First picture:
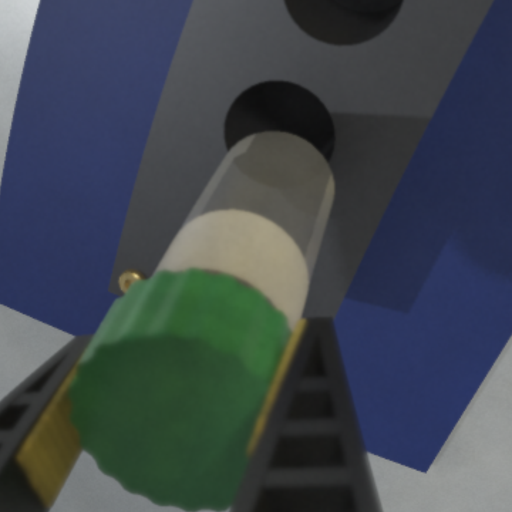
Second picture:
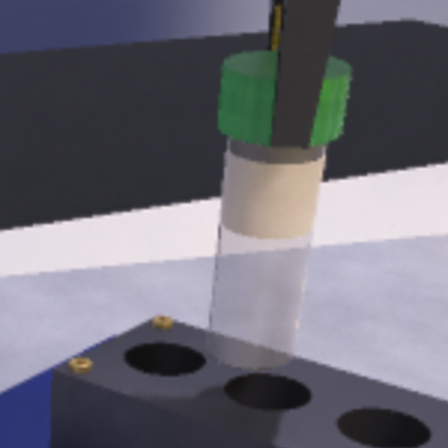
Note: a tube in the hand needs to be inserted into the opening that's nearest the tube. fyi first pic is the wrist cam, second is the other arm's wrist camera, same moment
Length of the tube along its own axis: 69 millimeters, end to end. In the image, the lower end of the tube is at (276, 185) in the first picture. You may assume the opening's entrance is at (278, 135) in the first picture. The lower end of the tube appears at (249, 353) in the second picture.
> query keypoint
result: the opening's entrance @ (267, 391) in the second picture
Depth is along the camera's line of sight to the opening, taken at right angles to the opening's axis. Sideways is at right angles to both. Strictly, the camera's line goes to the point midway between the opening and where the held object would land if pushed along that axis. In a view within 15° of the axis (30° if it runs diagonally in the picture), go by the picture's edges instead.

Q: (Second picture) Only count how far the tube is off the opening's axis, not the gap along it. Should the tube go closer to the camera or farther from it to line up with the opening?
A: Farther
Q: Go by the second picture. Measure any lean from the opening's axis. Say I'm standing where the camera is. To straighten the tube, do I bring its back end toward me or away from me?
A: Away
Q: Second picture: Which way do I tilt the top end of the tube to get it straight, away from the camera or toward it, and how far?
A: Away from the camera, 3 degrees
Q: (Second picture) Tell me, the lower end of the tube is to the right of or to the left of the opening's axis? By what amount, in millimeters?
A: Left, 5.9 mm
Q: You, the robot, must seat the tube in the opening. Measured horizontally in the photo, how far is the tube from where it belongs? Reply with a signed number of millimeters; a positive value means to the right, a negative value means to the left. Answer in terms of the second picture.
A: -5.9 mm
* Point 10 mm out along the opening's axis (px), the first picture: (265, 154)
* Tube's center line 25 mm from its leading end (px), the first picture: (248, 248)
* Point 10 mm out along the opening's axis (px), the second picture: (272, 355)
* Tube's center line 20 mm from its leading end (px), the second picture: (259, 278)
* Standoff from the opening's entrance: 10.8 mm
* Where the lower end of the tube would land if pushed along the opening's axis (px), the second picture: (244, 391)
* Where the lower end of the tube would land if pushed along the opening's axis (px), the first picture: (289, 163)
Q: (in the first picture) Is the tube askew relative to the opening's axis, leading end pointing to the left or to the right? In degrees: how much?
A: Left, 2°
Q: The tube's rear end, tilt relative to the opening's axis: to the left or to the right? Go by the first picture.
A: Right
